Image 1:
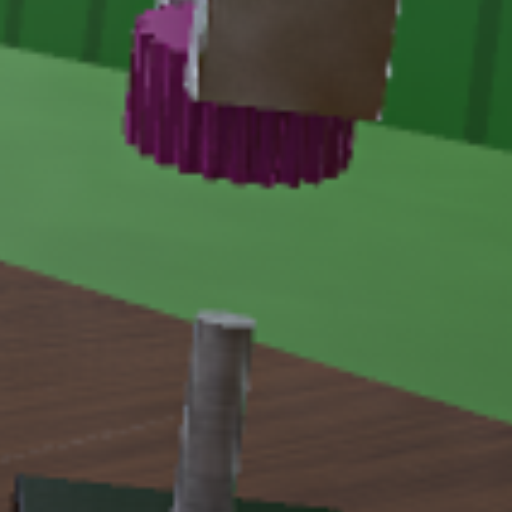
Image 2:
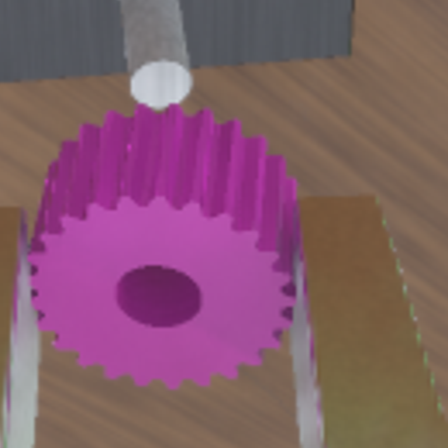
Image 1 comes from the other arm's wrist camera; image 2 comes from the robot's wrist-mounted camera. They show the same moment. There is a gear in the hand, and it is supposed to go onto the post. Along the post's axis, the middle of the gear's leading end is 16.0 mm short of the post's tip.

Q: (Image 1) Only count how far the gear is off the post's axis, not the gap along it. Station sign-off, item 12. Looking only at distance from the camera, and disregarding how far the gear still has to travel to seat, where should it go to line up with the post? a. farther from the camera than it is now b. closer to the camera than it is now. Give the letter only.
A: a

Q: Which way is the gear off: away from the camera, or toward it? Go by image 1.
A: toward

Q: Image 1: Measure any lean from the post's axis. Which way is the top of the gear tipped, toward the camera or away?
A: toward

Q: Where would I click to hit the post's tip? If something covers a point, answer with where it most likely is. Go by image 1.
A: (225,318)

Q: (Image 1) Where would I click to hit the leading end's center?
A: (235,145)

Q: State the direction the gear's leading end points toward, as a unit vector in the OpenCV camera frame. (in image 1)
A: [-0.10, 0.98, 0.19]

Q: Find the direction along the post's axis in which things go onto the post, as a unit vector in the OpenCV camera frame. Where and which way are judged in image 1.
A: [-0.12, 0.99, -0.01]

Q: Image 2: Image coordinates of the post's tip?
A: (160,84)

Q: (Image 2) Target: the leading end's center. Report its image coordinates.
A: (172,201)

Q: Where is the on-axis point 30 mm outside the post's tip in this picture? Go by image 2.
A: (197,340)

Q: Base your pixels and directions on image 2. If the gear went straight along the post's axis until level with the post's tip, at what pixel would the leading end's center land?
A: (154,76)

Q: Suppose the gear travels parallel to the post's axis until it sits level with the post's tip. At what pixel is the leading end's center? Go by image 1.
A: (215,318)

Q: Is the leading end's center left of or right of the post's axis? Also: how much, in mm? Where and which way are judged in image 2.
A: 0.4 mm left

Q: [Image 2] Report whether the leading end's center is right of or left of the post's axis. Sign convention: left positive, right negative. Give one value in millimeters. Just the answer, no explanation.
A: 0.4

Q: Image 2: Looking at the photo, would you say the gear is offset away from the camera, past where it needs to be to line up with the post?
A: No
